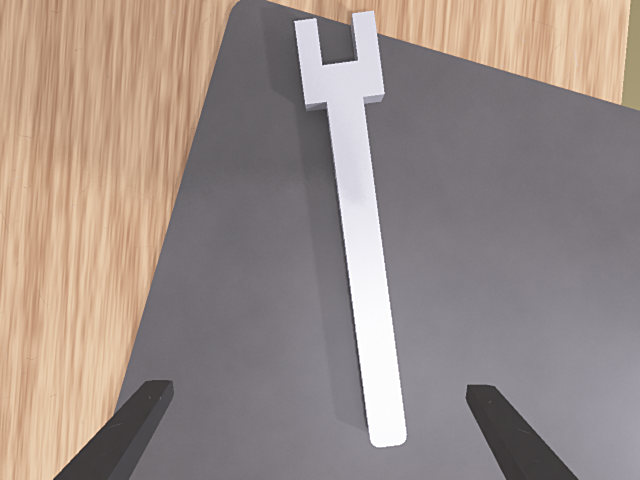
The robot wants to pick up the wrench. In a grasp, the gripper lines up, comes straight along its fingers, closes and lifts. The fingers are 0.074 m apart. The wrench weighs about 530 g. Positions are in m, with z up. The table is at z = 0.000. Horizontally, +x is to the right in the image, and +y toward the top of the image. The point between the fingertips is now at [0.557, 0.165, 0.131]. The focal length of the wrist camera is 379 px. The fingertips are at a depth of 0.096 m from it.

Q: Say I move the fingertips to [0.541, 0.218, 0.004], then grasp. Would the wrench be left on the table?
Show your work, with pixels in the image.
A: Open fingertips: [228, 208] and [355, 210]
Their height above the table: 0.004 m
Way in: a finger hits the wrench at [356, 216].
Answer: Yes.
